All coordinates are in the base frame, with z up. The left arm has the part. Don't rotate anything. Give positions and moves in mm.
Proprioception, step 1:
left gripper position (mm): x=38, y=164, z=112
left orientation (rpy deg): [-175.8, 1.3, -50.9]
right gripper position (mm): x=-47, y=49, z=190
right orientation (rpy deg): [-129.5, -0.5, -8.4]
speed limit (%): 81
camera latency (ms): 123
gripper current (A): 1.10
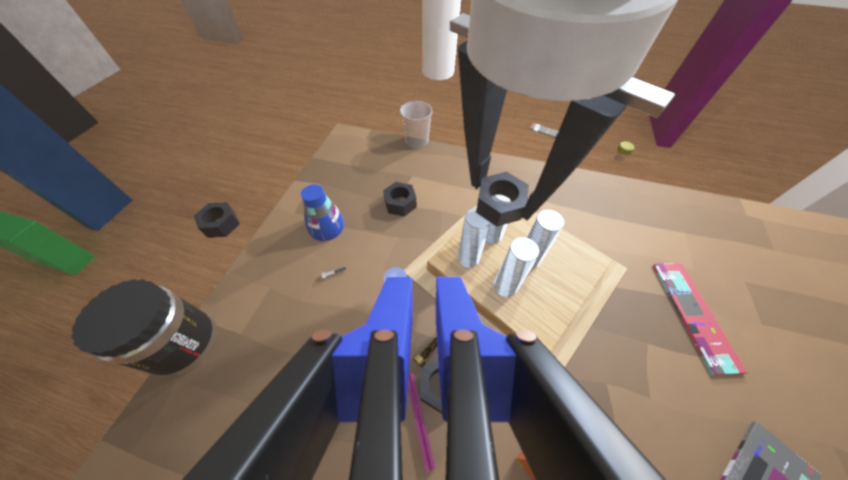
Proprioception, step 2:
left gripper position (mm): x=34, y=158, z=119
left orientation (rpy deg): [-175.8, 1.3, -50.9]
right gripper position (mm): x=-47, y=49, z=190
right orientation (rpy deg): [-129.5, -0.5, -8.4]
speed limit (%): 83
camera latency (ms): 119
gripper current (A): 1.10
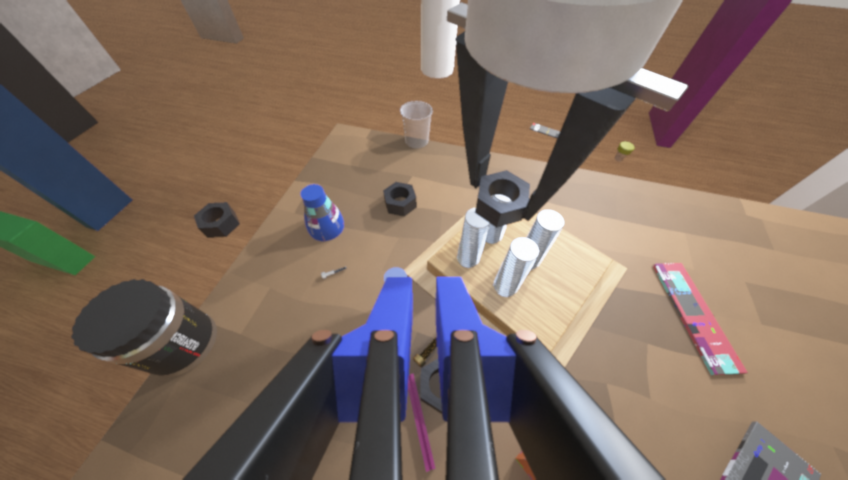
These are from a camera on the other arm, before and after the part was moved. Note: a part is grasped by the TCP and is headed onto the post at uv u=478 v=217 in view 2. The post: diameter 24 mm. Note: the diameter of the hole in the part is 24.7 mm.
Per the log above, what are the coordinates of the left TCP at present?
x=34, y=158, z=119
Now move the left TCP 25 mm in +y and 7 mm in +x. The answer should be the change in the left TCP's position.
x=7, y=25, z=0
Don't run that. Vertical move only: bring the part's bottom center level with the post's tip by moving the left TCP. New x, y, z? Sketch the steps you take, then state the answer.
Now at x=34, y=158, z=119
Move by x=0, y=0, z=-15
x: 34 + 0 = 34
y: 158 + 0 = 158
z: 119 - 15 = 104
=> x=34, y=158, z=104
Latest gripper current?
1.10 A
